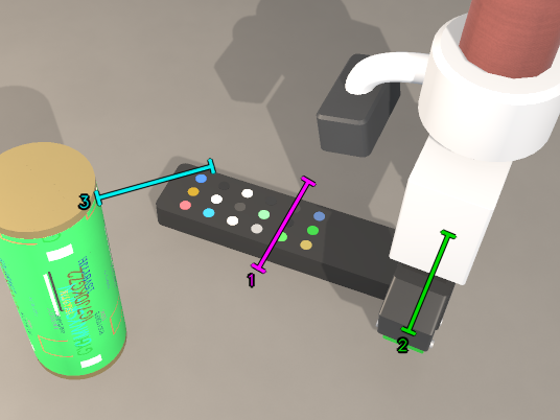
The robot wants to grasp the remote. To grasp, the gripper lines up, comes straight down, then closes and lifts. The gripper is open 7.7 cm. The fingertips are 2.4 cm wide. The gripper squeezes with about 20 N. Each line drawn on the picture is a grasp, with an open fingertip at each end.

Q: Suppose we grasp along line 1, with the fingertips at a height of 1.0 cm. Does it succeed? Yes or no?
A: Yes
